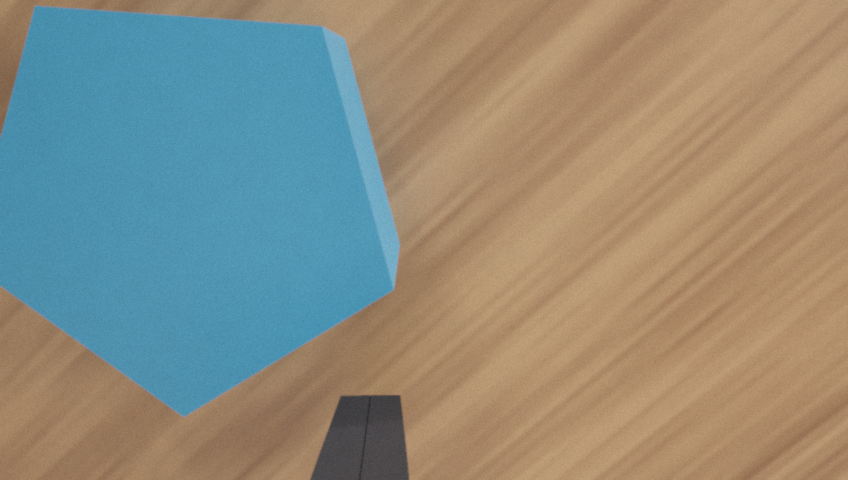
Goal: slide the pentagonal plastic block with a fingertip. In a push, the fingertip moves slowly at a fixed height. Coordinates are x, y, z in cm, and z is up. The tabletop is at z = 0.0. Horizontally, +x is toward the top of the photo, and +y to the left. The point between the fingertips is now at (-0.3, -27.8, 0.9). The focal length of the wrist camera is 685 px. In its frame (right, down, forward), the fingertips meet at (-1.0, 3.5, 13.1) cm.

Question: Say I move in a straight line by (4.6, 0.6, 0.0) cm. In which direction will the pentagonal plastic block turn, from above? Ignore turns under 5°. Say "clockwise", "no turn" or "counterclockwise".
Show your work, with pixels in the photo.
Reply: The push goes from (372, 420) to (336, 183).
In the photo, it goes mostly up.
The center of mass is at (211, 192). Projected to the push's height, it's at (221, 187).
The push's line passes right of the center of mass.
Pushing up, right of the center of mass, turns it counterclockwise.
Answer: counterclockwise
